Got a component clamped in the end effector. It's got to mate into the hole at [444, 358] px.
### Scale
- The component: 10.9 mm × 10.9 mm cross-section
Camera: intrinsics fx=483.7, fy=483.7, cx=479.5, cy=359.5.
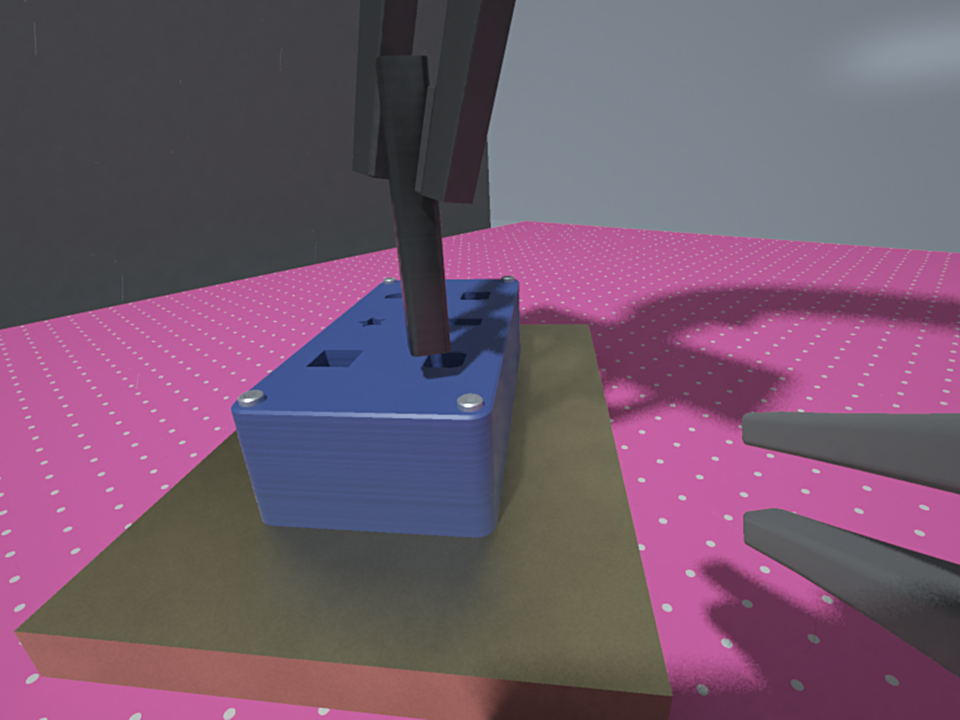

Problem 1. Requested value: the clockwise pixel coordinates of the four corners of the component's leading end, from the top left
[406, 343], [444, 338], [452, 352], [411, 357]
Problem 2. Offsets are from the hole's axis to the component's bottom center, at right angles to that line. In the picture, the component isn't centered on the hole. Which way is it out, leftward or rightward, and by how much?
Leftward, 4.3 mm
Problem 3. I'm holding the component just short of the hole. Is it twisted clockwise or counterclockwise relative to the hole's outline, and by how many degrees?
Counterclockwise, 22 degrees.
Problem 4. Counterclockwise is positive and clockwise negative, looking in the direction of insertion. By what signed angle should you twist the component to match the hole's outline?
-22°
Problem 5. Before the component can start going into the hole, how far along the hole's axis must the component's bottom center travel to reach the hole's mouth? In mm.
9.2 mm
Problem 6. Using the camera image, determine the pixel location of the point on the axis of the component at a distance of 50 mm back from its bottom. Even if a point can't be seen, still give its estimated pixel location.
[410, 149]
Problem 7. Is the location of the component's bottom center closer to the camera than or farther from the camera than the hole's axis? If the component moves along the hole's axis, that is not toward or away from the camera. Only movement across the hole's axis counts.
Closer
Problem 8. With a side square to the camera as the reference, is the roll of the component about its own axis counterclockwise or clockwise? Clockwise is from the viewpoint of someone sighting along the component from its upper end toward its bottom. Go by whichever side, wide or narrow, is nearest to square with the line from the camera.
Counterclockwise
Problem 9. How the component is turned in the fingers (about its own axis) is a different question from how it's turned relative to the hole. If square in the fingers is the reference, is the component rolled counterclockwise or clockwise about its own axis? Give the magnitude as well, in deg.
Clockwise, 31°
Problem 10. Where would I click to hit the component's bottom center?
[429, 347]
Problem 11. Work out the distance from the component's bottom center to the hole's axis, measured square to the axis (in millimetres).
13.3 mm
